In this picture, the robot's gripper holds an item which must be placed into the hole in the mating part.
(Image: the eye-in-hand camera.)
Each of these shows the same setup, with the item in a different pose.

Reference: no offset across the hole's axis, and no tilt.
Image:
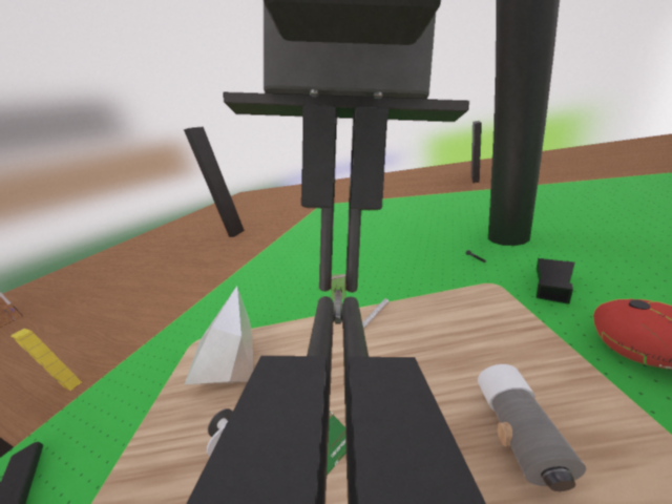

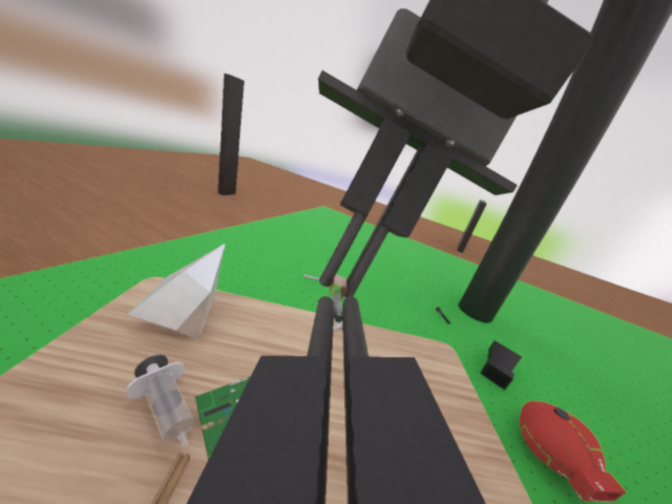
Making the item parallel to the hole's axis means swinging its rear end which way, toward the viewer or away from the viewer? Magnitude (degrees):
2.8 deg away
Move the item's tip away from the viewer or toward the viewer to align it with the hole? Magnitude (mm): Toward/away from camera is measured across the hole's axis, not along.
0.5 mm toward
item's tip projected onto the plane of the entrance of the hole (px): (336, 293)
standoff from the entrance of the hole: 4.5 mm

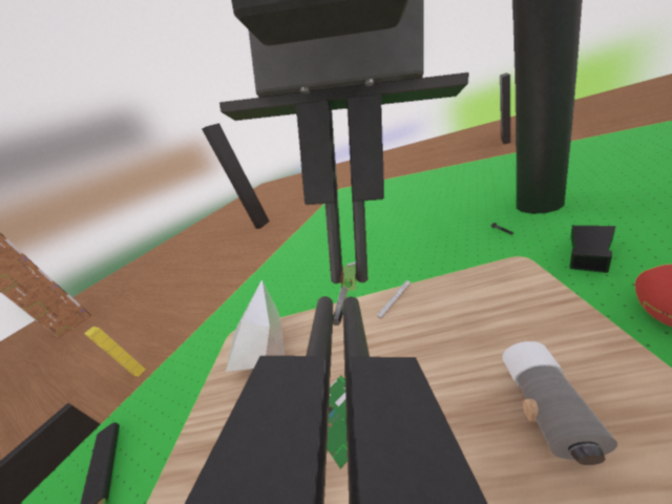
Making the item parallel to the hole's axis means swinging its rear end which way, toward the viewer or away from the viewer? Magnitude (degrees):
0.7 deg toward
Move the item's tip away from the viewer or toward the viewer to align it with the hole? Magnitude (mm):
0.5 mm toward
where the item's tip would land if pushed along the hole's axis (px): (344, 284)
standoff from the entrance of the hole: 6.7 mm
